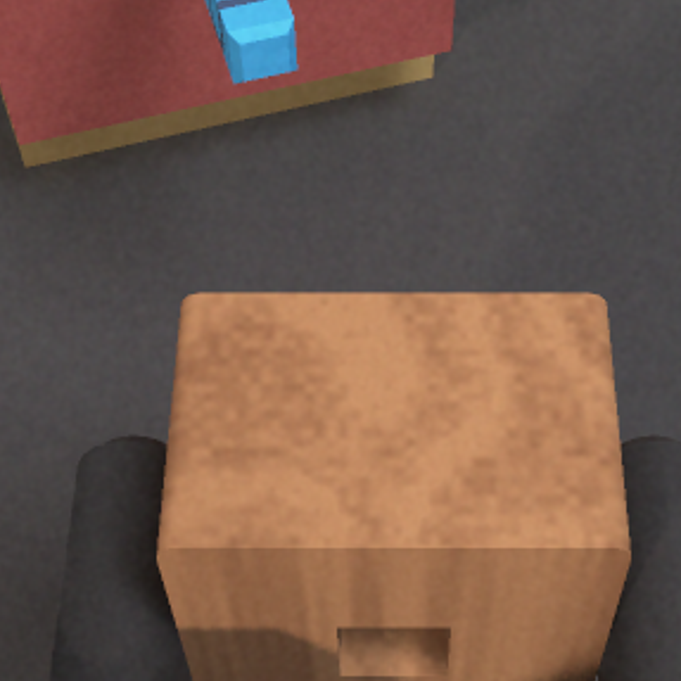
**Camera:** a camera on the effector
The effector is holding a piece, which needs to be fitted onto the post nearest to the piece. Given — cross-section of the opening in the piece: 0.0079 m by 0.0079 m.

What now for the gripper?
Tilt the piece's tail end 16 degrees right and 6 degrees farther from the camera, pivoting on its leading end. Then push it straight on.

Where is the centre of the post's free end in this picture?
(265, 58)

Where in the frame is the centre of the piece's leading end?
(393, 415)

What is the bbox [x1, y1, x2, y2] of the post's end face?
[239, 34, 290, 81]

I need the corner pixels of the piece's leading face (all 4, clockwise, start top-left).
(178, 290), (609, 290), (563, 514), (224, 514)

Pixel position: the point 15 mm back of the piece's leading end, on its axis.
(393, 582)

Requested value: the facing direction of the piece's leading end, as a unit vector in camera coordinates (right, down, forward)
[0.00, -0.87, 0.50]

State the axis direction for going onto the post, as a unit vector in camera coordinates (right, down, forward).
[-0.29, -0.85, 0.43]

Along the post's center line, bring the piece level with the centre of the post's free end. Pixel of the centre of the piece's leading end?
(266, 62)

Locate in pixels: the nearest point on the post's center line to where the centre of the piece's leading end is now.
(393, 412)
